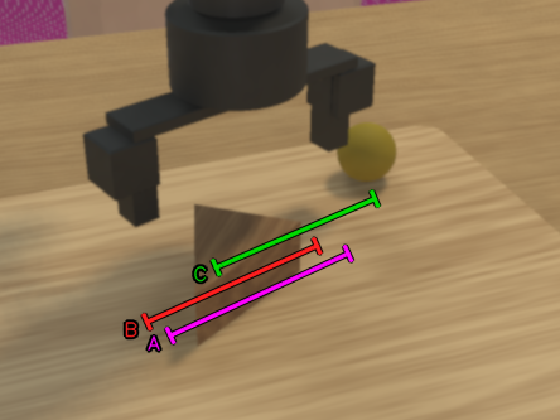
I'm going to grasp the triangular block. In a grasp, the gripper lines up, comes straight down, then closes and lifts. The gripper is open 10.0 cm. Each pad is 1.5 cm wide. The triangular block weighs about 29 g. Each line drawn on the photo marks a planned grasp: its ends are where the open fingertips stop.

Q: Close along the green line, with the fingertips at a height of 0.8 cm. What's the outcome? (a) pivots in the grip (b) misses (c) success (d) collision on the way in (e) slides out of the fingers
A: d
